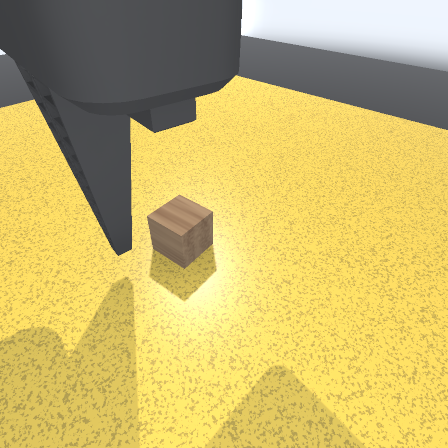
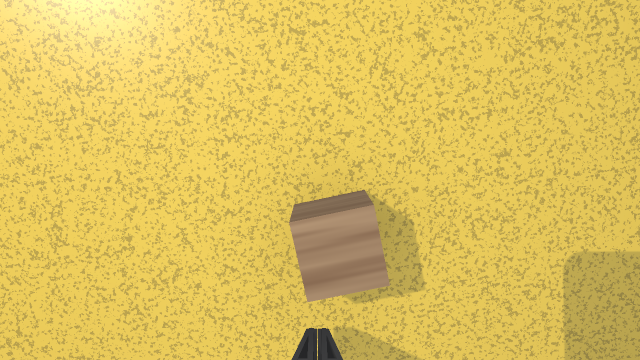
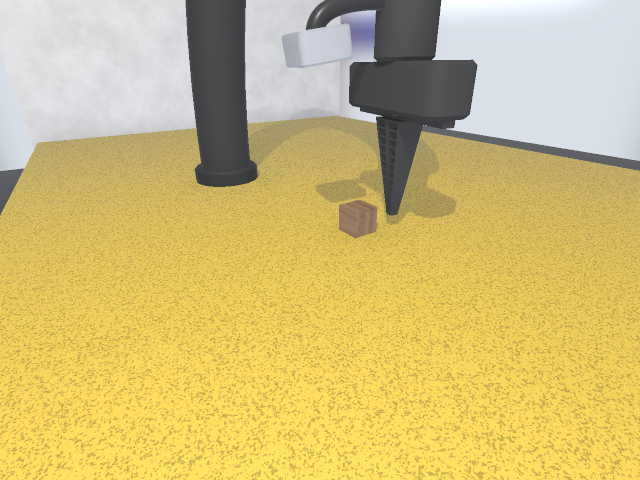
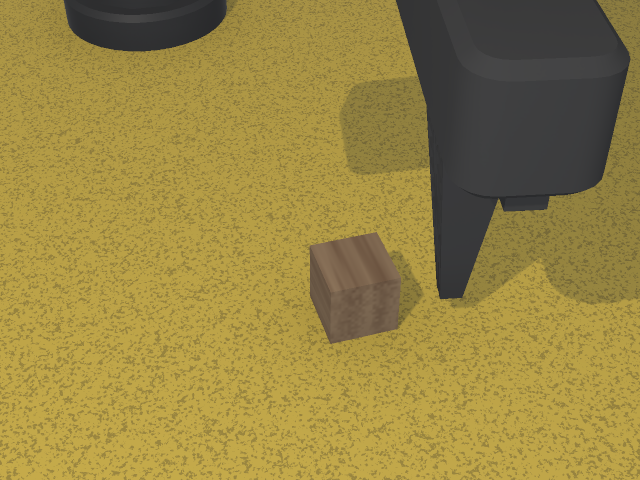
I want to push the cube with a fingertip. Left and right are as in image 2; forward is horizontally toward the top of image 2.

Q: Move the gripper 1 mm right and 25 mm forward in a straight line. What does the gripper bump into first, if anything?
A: The cube
